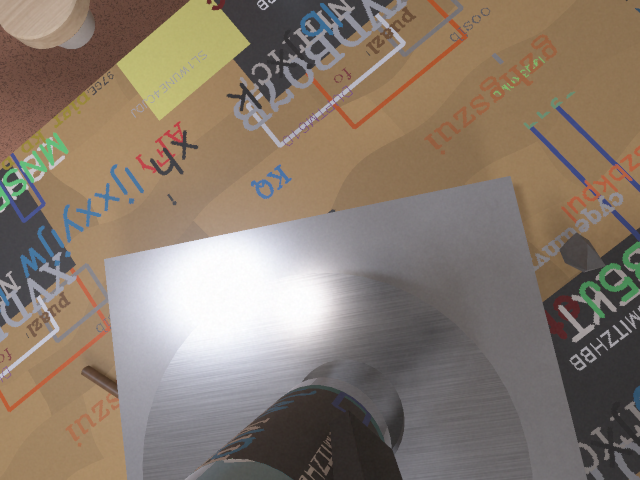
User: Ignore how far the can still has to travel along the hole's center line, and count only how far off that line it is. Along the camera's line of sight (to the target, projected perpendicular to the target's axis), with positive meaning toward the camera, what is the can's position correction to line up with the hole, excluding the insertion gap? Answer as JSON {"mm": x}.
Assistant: {"mm": -3.0}
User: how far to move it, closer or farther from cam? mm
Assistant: farther, 3.0 mm
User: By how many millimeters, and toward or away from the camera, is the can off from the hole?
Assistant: 3.0 mm toward the camera.
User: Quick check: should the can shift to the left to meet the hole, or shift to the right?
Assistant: It should shift to the right.
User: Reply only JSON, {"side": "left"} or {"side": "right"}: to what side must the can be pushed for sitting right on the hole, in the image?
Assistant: {"side": "right"}
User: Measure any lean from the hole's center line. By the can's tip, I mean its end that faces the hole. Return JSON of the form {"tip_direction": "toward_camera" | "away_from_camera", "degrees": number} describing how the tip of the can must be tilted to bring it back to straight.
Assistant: {"tip_direction": "away_from_camera", "degrees": 5}
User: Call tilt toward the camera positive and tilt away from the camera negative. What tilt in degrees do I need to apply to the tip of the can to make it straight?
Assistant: -5°
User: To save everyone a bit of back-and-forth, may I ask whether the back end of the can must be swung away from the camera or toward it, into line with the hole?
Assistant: Toward
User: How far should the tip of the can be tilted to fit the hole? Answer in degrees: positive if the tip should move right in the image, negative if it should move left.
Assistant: -9°
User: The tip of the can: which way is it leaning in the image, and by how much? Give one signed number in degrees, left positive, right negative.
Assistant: -9°
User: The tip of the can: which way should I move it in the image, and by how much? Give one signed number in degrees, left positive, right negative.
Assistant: 9°
